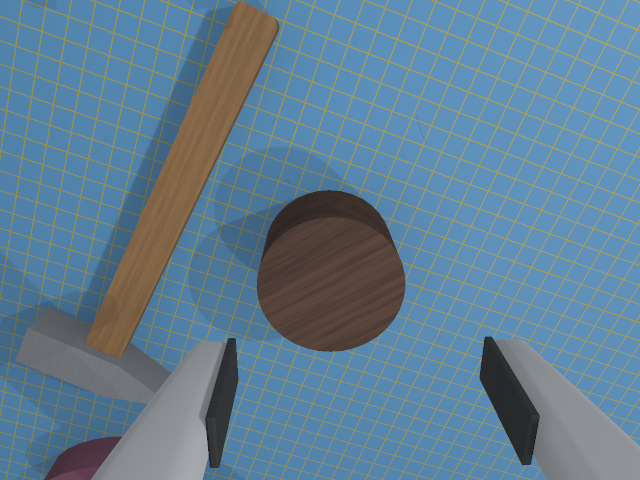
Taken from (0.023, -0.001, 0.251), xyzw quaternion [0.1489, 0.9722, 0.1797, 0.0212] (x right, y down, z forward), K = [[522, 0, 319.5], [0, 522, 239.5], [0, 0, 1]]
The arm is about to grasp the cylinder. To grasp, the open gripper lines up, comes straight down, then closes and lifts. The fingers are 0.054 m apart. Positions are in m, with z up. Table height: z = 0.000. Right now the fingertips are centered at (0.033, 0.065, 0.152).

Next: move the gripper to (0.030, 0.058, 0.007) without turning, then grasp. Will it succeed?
No.

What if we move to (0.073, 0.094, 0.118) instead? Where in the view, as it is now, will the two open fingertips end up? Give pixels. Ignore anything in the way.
(162, 407) and (337, 405)

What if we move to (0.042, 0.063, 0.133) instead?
(211, 320) and (422, 319)

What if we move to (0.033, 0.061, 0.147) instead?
(232, 335) and (469, 334)

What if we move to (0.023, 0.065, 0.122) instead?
(286, 286) and (483, 285)

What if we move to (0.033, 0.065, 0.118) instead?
(253, 290) and (445, 289)

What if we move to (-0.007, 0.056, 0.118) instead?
(384, 224) and (584, 223)
